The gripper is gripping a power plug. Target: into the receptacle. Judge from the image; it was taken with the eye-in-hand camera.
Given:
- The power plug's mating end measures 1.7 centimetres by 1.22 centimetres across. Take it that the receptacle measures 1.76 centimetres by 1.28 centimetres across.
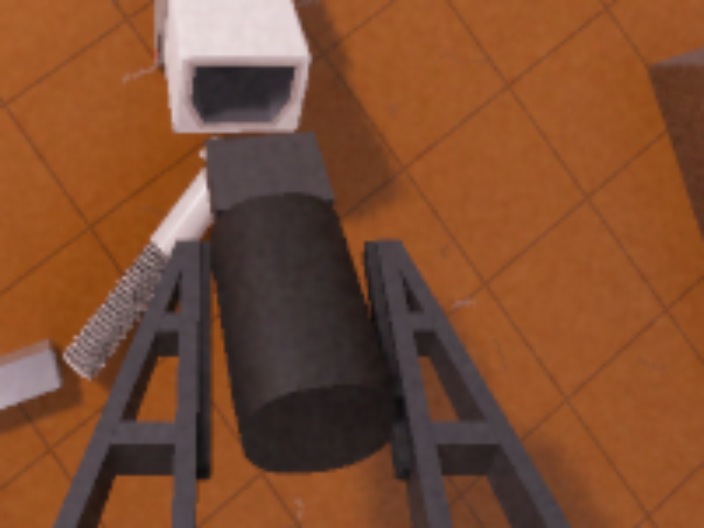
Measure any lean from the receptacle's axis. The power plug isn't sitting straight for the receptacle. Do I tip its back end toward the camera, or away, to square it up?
Away
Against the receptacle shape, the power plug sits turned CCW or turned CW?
CCW
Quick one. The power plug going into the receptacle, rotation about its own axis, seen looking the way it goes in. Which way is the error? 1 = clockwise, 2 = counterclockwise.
2
